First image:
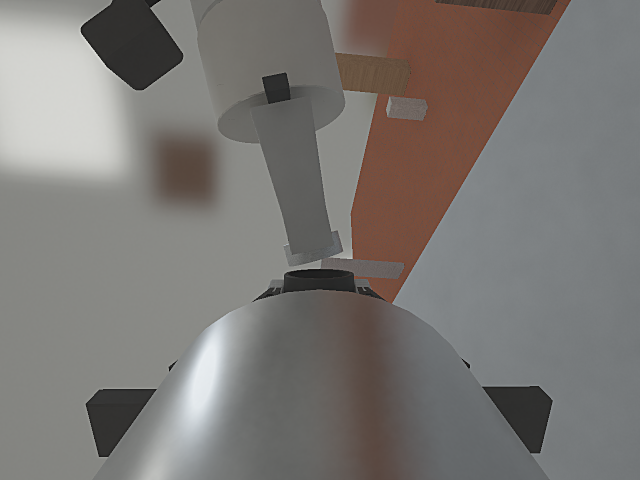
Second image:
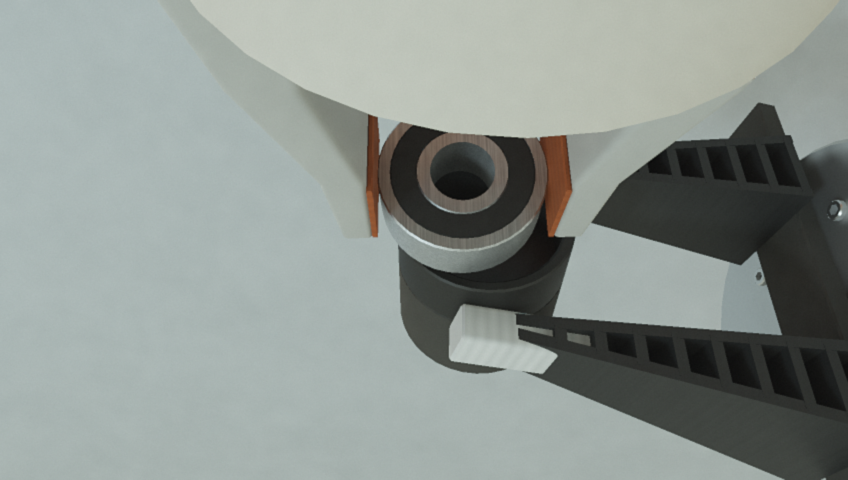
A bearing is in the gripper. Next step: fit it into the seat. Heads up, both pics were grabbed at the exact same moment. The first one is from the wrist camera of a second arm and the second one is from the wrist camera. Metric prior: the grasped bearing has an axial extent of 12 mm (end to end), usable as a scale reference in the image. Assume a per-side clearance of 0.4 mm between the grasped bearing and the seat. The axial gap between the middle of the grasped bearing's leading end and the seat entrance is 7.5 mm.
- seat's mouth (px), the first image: (319, 273)
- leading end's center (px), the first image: (316, 258)
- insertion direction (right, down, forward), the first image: [0.01, 1.00, 0.03]
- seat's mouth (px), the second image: (486, 215)
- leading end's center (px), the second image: (460, 197)
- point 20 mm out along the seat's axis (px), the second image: (494, 149)
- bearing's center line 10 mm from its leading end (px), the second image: (462, 175)
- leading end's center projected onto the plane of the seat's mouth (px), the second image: (458, 221)
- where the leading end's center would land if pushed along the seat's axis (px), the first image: (316, 271)
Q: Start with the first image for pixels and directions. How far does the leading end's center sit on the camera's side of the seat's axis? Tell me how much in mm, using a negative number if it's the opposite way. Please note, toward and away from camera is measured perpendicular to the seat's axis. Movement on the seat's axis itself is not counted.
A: -6
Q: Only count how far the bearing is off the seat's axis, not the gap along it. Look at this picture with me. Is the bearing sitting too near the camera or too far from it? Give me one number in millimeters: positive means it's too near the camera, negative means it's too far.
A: -6 mm
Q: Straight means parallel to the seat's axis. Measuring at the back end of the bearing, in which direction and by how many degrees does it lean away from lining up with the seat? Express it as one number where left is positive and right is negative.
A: +15°
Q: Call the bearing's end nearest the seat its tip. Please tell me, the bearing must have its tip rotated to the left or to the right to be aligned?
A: To the left.
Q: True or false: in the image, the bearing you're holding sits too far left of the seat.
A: True
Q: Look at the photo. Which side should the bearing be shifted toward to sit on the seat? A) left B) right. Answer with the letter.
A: B
